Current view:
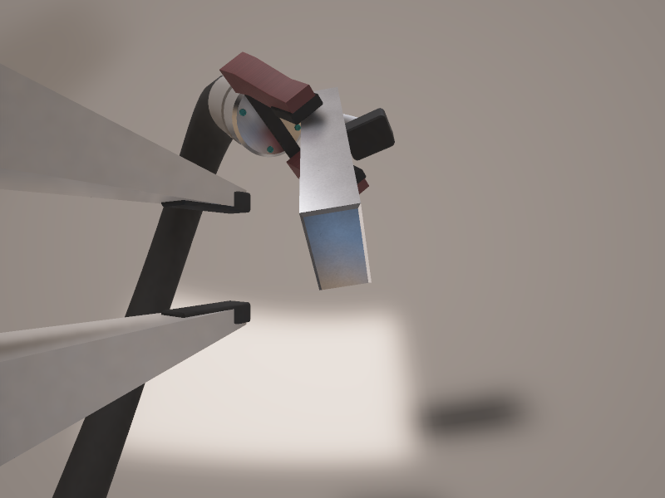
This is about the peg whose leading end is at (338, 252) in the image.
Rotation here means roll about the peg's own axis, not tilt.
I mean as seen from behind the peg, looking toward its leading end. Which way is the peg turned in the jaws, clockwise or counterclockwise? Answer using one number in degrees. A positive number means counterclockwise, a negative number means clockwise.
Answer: +20.7

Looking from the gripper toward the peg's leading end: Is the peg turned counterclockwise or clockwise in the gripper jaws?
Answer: Counterclockwise

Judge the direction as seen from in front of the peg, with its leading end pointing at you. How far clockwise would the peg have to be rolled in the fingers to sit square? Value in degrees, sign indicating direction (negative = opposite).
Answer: -20.7

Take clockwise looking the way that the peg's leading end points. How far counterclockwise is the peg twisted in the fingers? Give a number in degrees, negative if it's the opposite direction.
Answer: +20.7
